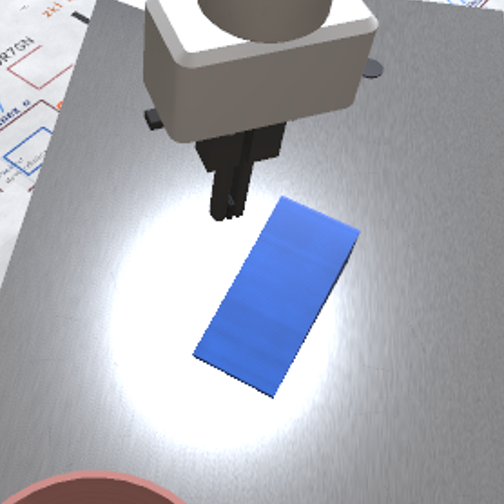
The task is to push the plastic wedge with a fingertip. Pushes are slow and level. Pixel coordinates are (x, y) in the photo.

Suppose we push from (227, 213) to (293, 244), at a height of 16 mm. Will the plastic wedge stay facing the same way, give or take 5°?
No.
